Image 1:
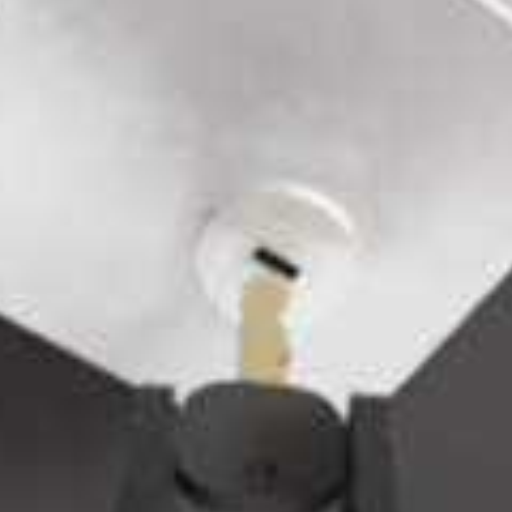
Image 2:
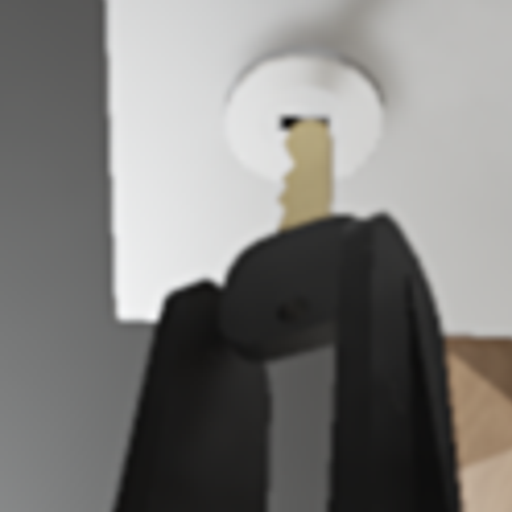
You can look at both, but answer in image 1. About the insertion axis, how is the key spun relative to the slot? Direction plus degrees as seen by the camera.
CCW 28°
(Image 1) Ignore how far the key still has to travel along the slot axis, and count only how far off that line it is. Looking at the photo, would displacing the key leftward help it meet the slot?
No
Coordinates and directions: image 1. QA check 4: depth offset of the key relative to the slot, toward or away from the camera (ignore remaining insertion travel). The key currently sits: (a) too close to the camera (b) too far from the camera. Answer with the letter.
b
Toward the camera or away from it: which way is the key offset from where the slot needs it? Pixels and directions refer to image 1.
Away
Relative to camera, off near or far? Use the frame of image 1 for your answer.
Far
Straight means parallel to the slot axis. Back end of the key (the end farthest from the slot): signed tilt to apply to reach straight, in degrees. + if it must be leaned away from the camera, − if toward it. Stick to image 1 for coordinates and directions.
-3°
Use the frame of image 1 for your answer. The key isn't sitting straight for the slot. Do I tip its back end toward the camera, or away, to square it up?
Toward
